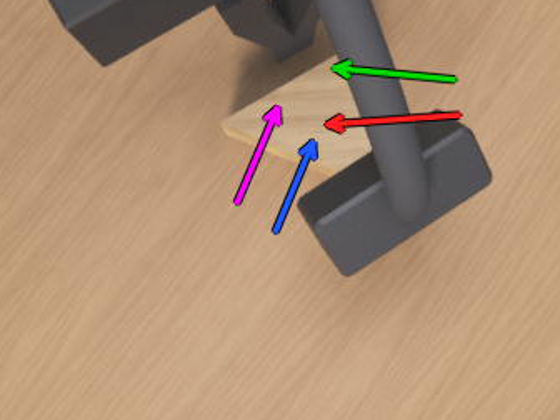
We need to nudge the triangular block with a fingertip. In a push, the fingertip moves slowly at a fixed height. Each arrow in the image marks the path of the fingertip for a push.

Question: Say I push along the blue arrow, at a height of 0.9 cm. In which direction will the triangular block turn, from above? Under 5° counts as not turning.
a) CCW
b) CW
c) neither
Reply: c
